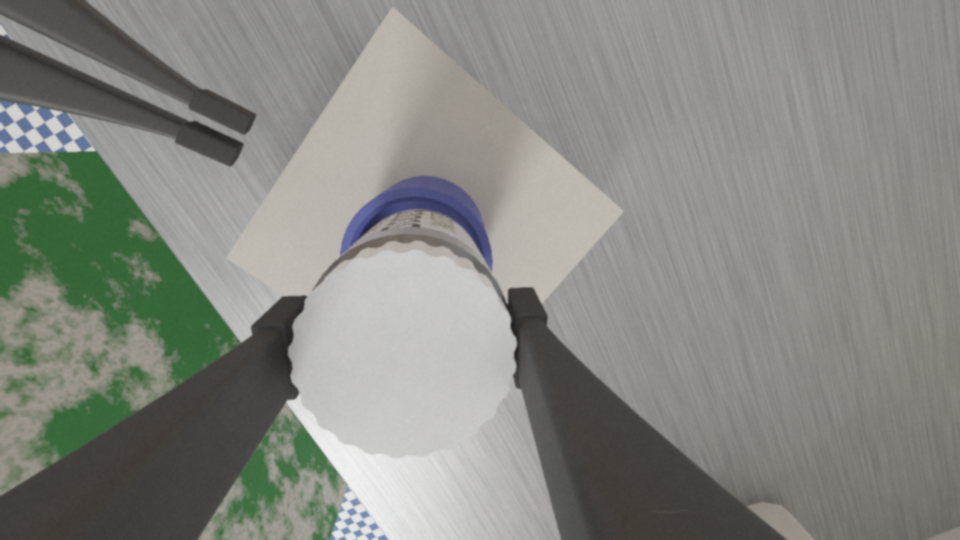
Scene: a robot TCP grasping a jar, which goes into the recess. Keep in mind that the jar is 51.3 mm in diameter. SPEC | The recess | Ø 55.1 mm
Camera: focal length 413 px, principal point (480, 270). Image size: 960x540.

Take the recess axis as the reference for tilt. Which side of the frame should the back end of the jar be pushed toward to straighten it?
Left
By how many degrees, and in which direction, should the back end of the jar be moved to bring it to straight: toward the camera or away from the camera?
5.0°, away from the camera
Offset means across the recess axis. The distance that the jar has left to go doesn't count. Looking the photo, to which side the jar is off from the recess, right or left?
Right
